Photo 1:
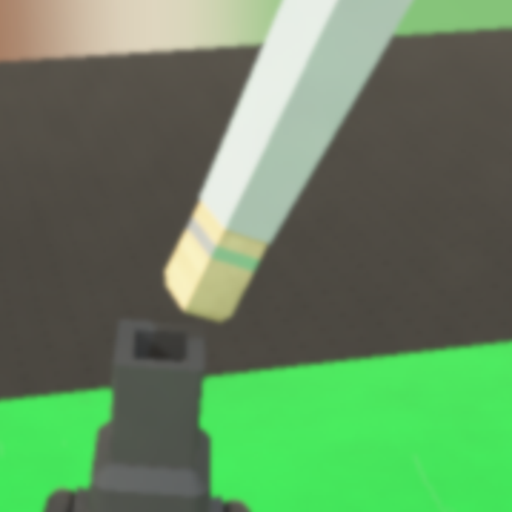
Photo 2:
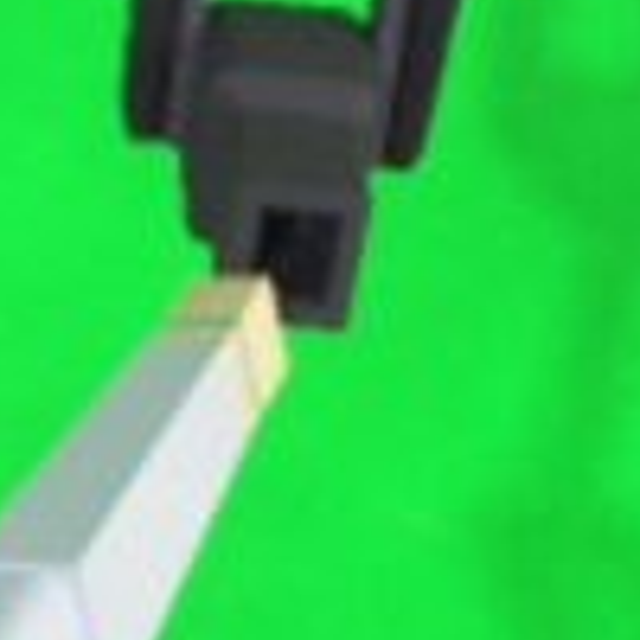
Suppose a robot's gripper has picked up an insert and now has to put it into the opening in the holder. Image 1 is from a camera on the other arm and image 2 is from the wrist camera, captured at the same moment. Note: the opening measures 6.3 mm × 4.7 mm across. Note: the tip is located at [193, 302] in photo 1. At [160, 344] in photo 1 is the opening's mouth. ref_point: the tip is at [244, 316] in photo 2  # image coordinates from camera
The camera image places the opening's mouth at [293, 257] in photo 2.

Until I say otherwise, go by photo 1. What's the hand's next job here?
Tilt the insert's tail end 20.9° left and 3.9° toward the camera, pivoting on its tip. Twist it 20.5° clockwise, as seen from its tail end. Shift the insert 0.0026 m left and 0.0025 m toward the camera. Then guide it straight in.
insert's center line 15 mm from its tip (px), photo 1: [266, 156]
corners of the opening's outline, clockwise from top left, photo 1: [135, 327], [187, 331], [186, 361], [132, 358]
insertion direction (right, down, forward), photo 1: [-0.08, 0.93, 0.36]
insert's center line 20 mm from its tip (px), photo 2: [126, 500]
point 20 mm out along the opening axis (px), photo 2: [319, 444]
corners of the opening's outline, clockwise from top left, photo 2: [262, 206], [343, 215], [324, 308], [245, 299]
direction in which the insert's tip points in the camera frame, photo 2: [0.39, -0.51, 0.77]
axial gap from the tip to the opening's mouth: 0.0032 m
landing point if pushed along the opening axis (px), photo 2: [242, 289]
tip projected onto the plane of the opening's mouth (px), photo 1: [190, 334]
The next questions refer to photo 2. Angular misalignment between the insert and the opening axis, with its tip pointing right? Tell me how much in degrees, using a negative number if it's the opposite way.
21.2
